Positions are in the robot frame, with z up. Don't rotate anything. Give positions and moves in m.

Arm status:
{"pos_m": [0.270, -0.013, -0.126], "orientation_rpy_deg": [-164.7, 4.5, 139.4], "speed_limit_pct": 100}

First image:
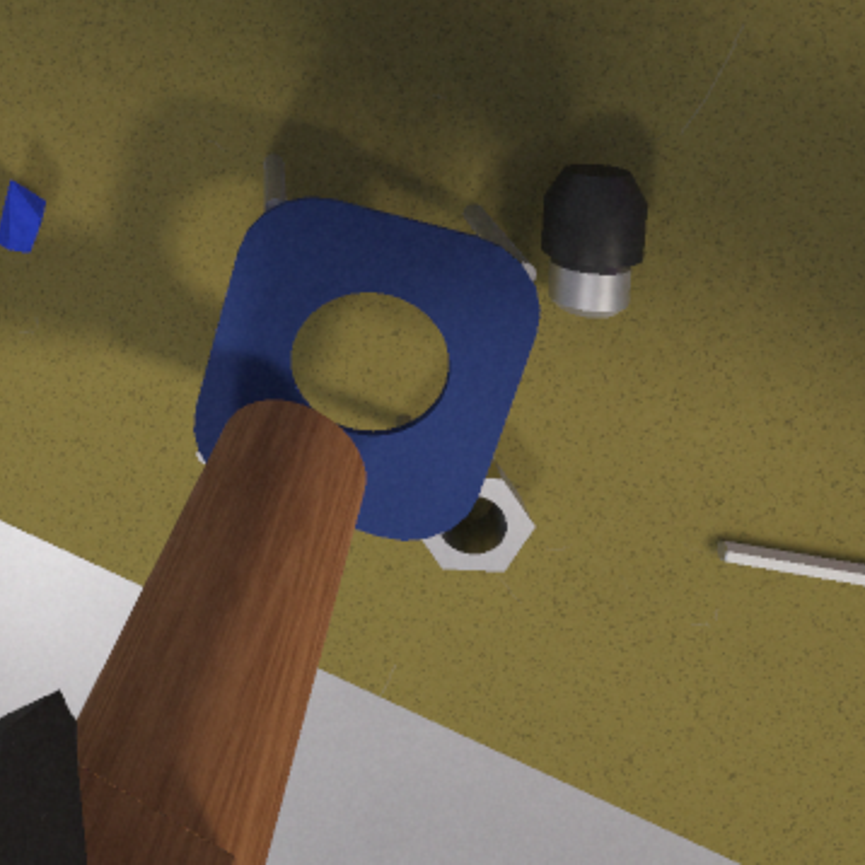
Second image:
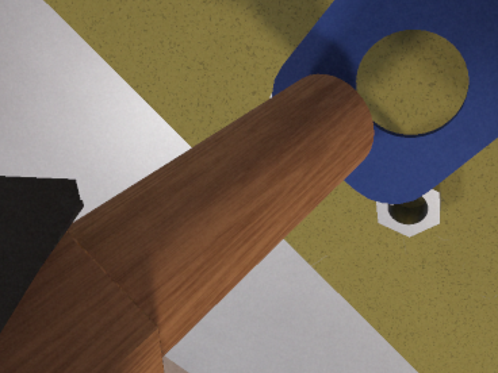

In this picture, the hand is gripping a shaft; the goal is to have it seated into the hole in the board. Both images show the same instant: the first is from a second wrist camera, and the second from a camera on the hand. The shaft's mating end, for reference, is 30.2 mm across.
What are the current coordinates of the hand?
[0.270, -0.013, -0.126]
